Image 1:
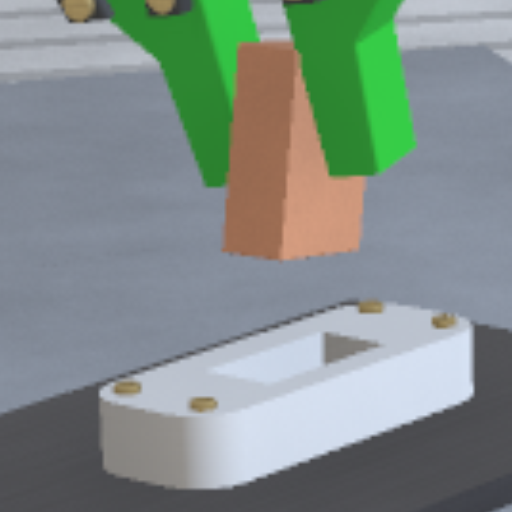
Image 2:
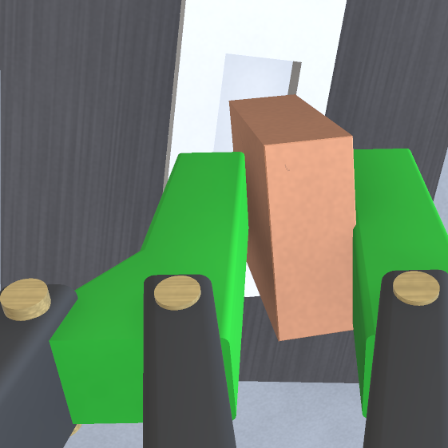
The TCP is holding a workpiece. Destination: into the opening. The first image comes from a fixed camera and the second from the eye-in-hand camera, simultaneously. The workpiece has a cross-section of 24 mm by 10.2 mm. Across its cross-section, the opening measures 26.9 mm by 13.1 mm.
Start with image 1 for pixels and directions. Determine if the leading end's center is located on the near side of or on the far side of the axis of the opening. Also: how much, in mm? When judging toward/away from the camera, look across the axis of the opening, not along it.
Near side, 0.4 mm

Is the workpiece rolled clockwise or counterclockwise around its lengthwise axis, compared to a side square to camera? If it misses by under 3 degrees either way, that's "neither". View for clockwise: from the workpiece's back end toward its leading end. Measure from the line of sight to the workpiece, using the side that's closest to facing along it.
Clockwise

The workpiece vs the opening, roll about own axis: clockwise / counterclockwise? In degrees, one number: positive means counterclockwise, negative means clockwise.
11

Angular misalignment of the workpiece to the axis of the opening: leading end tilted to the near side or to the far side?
Near side

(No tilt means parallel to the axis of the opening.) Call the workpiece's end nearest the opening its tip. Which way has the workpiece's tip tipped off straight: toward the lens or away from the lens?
Toward the lens, by 7°.
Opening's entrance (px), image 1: [296, 357]
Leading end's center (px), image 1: [291, 251]
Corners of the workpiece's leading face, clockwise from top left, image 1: [222, 252], [302, 241], [359, 250], [280, 261]
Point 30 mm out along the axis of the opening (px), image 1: [288, 170]
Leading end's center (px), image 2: [267, 174]
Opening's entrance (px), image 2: [253, 132]
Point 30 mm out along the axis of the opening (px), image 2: [279, 208]
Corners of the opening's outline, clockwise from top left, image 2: [225, 53], [301, 62], [277, 203], [207, 198]
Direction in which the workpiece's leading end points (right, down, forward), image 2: [-0.20, -0.29, 0.94]
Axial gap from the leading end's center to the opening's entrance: 17.2 mm
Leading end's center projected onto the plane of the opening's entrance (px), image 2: [253, 134]
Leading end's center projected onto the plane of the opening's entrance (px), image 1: [296, 358]
